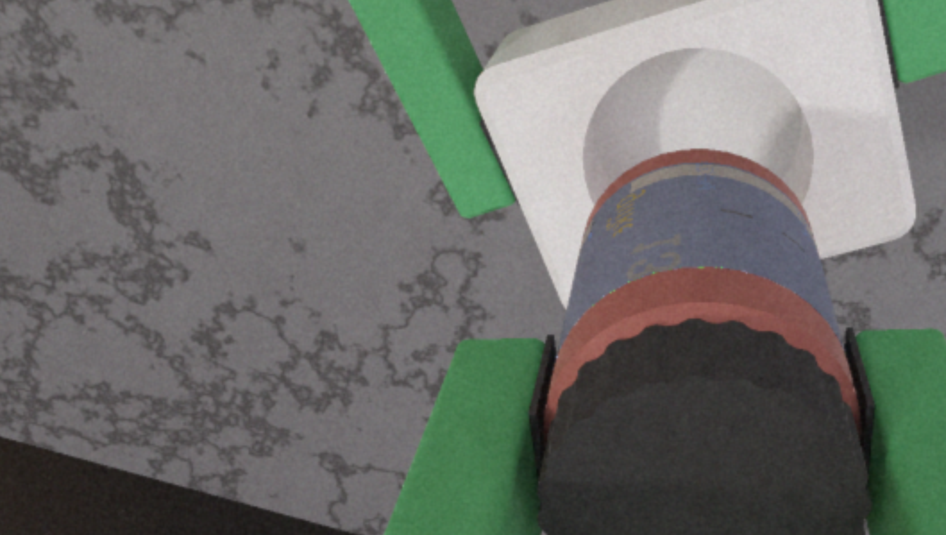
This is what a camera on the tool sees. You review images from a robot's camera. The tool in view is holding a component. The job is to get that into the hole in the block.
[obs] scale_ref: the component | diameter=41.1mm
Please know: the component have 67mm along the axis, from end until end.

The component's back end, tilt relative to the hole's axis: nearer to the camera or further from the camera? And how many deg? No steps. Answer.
0.0°
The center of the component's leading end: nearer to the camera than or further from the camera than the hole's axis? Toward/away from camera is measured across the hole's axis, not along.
further
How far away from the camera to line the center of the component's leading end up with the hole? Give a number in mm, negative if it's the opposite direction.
-6.8
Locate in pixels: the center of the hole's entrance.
(698, 164)
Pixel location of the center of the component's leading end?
(697, 255)
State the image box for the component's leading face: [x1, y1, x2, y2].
[593, 156, 801, 342]
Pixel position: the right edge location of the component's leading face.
(802, 252)
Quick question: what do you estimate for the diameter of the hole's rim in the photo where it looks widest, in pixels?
230 px
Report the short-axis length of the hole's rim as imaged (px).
218 px
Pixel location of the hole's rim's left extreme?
(583, 167)
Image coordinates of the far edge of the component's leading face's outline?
(700, 343)
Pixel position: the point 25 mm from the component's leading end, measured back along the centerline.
(699, 327)
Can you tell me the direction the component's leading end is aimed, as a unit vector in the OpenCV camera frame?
[0.00, -0.53, 0.85]
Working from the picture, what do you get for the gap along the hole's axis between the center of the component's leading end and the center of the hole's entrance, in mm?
25.9 mm
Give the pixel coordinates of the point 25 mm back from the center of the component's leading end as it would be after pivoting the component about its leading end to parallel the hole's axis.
(699, 327)
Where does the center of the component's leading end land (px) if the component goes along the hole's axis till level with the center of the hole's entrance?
(696, 196)
